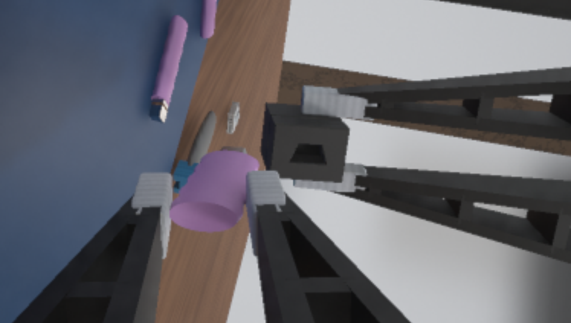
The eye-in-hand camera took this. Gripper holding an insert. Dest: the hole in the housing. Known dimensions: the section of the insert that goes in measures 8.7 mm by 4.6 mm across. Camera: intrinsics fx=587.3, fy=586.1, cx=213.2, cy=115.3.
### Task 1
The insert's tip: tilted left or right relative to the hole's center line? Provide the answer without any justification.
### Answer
right

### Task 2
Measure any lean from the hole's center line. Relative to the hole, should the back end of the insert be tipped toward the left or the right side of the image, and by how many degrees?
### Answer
Toward the right side, 10 degrees

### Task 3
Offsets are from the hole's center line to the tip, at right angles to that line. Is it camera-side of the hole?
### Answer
Yes.

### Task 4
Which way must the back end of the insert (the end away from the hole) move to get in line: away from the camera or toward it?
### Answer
Away from the camera

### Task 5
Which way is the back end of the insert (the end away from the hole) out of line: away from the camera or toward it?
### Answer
Toward it

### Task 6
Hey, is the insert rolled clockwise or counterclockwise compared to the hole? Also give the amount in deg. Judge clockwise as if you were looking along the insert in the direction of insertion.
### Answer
4 degrees counterclockwise
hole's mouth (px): (309, 154)
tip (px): (233, 155)
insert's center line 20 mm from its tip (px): (220, 181)
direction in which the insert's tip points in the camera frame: [0.18, -0.23, 0.96]
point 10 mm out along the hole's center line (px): (316, 167)
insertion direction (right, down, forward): [-0.02, -0.26, 0.97]
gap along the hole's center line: 3.7 mm
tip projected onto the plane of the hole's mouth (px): (233, 150)
